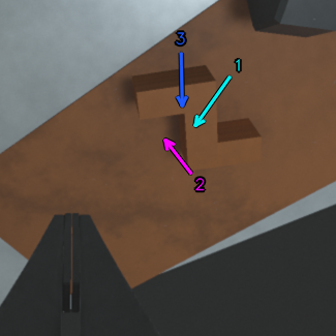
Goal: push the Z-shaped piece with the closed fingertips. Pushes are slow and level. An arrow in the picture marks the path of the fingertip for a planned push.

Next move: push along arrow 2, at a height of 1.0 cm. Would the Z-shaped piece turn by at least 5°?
Yes.

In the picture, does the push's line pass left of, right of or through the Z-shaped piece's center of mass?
Left of it

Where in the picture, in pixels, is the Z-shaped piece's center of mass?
[196, 118]

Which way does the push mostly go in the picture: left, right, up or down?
up

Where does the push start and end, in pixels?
From [190, 173] to [165, 140]
